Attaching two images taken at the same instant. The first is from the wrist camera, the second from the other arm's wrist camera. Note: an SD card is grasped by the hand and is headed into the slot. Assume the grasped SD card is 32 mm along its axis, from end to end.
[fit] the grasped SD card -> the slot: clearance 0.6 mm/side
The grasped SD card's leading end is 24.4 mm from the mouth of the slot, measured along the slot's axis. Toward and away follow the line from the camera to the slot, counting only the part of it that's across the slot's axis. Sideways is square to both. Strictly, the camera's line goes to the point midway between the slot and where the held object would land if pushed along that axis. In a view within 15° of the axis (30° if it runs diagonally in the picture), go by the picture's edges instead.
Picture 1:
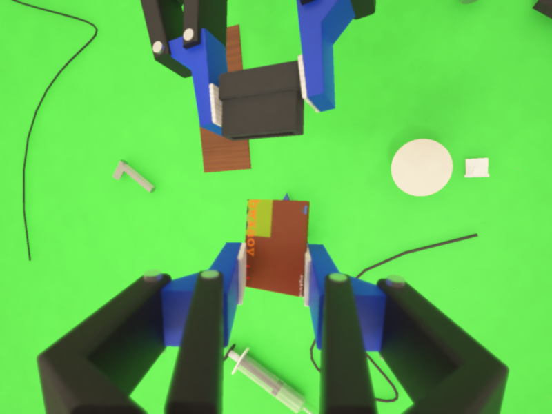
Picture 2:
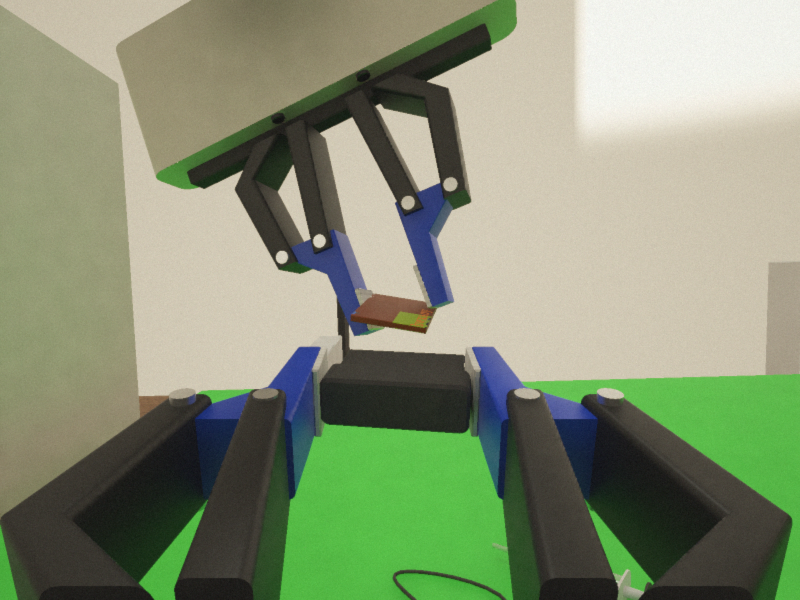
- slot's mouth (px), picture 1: (261, 135)
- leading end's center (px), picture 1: (277, 200)
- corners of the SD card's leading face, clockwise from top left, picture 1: (247, 198), (307, 200), (309, 201), (250, 199)
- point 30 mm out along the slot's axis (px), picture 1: (259, 216)
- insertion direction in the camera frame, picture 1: [0.03, -1.00, 0.04]
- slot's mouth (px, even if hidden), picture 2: (406, 366)
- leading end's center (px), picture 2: (387, 324)
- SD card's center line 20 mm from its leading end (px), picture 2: (399, 308)
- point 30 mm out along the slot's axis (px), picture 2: (417, 331)
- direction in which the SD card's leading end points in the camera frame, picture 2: [-0.18, 0.24, -0.95]
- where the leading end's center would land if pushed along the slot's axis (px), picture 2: (373, 351)
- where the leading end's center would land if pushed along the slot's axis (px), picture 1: (279, 131)
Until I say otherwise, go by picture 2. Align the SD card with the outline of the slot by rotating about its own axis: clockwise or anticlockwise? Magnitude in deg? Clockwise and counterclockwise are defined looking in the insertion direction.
7° clockwise
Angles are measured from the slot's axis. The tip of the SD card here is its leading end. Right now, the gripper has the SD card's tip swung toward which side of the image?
Left
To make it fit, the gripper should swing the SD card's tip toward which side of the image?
Right
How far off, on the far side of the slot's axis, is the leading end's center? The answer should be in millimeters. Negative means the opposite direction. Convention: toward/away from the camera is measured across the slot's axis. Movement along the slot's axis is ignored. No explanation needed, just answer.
0
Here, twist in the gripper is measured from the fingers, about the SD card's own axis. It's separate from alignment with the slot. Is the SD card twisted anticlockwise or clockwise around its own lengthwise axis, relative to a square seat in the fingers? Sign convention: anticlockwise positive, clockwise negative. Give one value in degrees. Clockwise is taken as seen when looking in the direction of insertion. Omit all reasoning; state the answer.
30
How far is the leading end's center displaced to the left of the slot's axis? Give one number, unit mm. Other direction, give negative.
9
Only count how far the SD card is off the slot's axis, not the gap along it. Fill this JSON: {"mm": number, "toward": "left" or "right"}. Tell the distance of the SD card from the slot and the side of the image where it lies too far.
{"mm": 9, "toward": "left"}
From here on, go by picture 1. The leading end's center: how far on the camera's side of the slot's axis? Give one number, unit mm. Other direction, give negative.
7
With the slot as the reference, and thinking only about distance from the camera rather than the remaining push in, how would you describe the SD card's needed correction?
Further from the camera
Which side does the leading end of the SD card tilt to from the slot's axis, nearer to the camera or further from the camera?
nearer
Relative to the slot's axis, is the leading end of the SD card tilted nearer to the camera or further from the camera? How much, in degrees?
2° nearer
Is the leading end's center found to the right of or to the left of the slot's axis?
right
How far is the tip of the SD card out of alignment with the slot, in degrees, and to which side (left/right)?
2 degrees, right
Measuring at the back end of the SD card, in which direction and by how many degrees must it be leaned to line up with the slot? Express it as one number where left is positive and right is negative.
-2°
